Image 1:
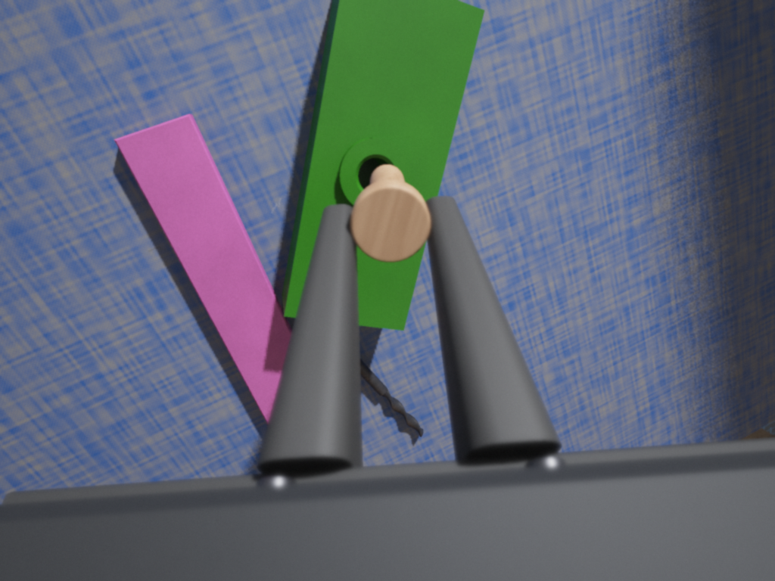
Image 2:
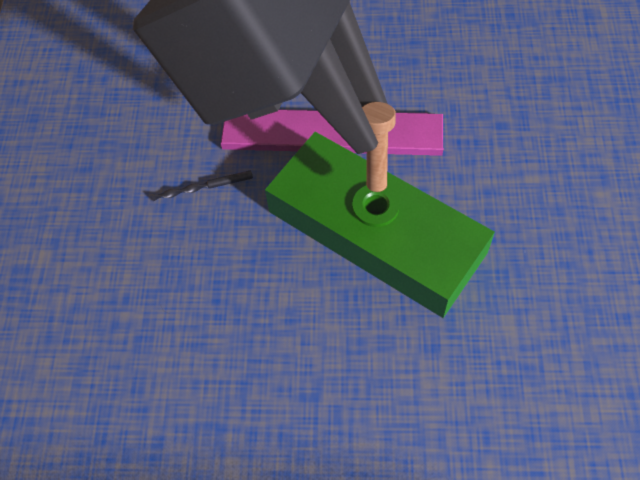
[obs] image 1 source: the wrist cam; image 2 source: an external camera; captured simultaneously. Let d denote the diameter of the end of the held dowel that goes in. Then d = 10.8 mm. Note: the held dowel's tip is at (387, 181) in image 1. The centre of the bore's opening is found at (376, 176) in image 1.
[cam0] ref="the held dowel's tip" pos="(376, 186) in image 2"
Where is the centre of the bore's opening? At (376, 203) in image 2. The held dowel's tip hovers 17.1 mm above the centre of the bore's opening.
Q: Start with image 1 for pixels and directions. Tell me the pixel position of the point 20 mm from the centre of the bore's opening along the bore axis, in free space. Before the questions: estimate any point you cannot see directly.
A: (390, 181)
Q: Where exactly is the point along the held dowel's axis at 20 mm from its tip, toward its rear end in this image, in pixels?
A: (388, 195)
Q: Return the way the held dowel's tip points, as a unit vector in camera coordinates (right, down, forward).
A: [-0.02, -0.42, 0.91]
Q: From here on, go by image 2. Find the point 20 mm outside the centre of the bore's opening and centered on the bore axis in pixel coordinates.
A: (377, 184)
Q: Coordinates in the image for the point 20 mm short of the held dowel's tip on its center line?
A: (377, 158)
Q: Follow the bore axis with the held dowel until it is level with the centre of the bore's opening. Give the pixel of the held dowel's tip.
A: (376, 202)
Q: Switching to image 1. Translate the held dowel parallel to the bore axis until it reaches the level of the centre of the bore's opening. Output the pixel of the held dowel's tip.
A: (375, 176)
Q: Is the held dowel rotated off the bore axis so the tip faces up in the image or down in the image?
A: Up
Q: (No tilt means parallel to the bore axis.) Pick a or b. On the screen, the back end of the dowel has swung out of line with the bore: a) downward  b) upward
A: a
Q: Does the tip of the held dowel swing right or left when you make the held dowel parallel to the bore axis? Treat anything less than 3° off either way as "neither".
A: Left
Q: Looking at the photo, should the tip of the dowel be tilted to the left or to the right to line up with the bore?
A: To the left.
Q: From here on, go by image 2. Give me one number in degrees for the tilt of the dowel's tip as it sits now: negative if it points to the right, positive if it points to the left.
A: -2°
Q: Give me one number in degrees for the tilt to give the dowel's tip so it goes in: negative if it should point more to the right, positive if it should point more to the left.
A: +2°
